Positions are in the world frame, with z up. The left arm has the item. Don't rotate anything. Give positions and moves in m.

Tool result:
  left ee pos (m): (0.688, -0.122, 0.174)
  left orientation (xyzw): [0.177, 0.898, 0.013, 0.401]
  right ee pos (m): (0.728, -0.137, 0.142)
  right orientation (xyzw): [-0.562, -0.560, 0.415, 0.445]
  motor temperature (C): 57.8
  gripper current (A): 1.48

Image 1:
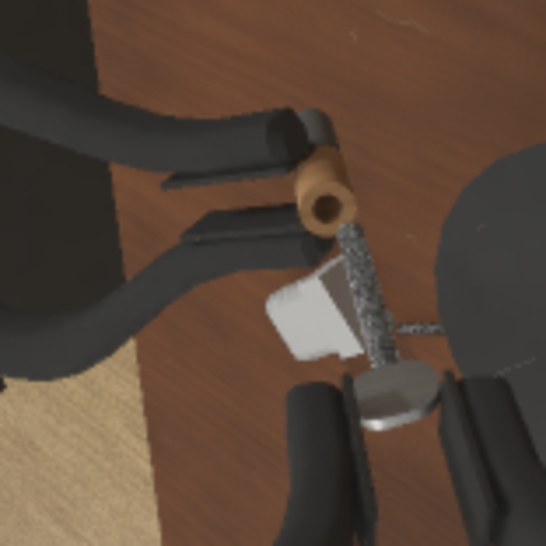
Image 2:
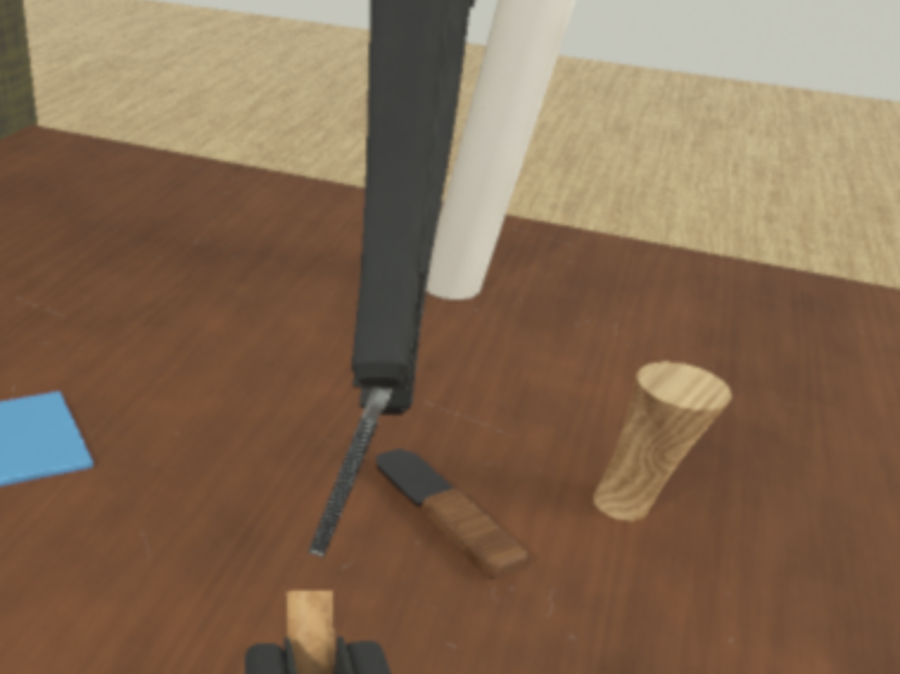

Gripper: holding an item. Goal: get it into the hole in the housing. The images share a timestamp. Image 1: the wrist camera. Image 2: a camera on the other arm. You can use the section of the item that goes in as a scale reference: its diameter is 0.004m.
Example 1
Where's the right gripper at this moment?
(0.728, -0.137, 0.142)
